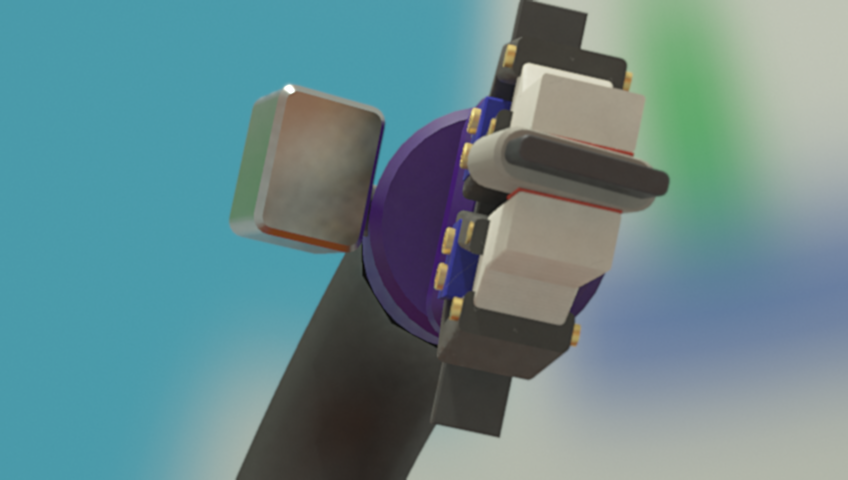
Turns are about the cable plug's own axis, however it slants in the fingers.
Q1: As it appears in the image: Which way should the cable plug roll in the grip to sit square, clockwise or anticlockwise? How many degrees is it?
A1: anticlockwise, 1 degree

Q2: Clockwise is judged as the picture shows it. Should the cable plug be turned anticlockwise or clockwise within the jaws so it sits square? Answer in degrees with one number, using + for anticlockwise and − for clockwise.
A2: 1
